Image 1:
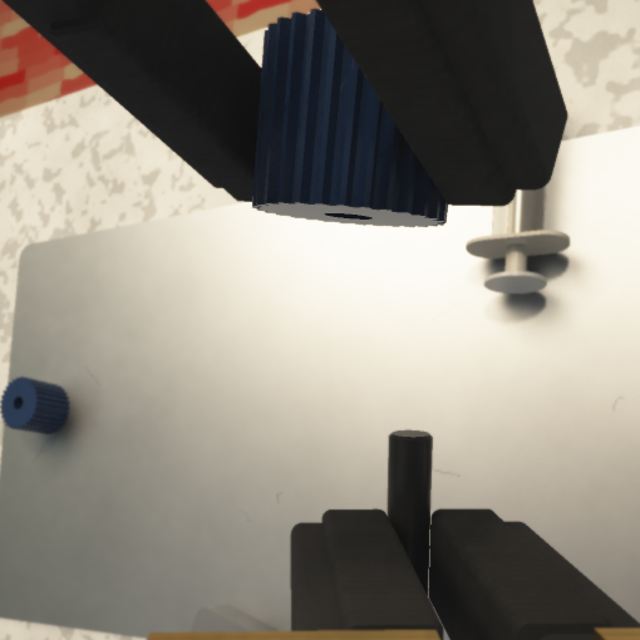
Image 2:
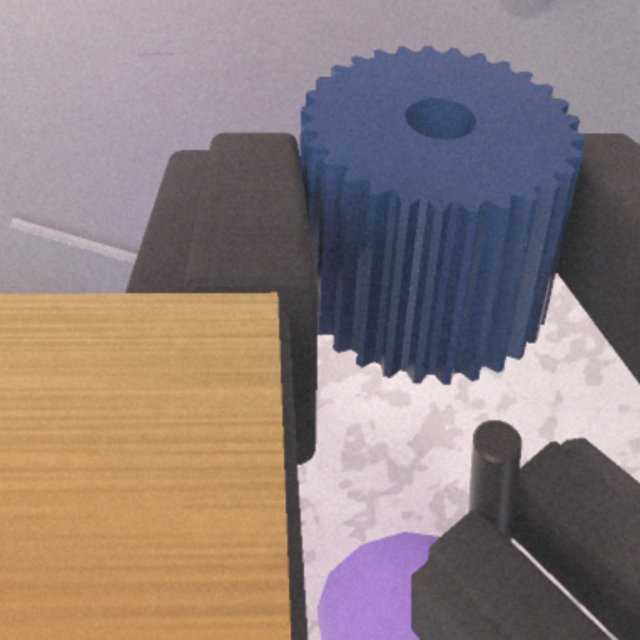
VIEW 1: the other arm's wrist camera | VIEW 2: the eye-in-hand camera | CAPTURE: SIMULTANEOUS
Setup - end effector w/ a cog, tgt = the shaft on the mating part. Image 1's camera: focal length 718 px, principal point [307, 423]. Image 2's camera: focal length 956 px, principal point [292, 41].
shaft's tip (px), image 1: [410, 433]
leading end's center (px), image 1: [348, 216]
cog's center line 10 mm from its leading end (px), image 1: [355, 142]
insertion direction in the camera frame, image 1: [0.00, 0.99, 0.17]
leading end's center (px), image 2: [420, 282]
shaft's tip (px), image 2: [497, 438]
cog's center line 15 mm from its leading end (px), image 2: [433, 177]
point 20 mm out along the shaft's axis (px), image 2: [506, 335]
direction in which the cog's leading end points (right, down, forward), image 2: [-0.02, 0.85, 0.52]
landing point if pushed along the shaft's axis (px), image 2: [417, 448]
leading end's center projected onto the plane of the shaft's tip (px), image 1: [346, 426]

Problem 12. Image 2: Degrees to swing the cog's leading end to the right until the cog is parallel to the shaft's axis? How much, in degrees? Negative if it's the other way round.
4

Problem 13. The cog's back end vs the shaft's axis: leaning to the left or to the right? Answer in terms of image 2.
right

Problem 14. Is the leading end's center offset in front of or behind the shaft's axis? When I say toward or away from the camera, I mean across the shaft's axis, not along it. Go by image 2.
in front

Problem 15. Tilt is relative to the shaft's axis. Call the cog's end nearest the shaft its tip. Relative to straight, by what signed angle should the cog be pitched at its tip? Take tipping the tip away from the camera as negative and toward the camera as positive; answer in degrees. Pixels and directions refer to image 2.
-3°
